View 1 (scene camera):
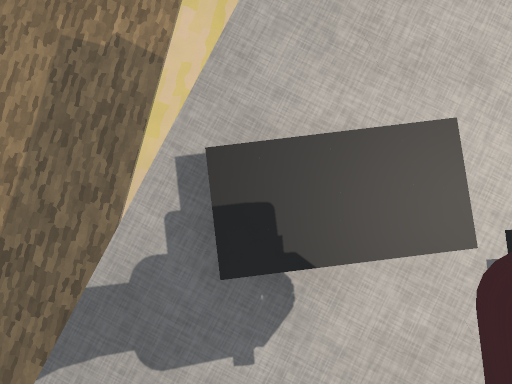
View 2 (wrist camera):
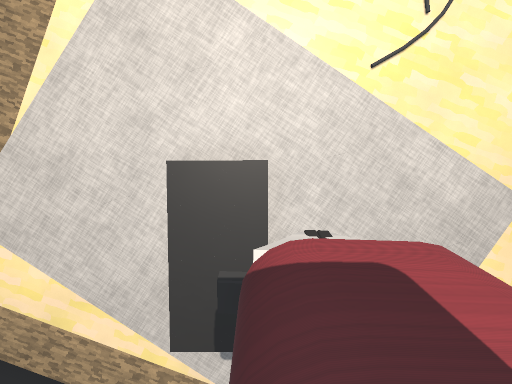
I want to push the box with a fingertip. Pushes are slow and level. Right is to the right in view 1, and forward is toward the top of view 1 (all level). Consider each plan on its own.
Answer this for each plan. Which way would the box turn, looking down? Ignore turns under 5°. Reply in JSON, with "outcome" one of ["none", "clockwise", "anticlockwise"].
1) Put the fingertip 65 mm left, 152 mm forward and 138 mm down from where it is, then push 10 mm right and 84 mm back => {"outcome": "none"}
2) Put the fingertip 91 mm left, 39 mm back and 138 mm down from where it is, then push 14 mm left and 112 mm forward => {"outcome": "clockwise"}
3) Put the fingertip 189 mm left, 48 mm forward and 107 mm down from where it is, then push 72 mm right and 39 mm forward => {"outcome": "clockwise"}
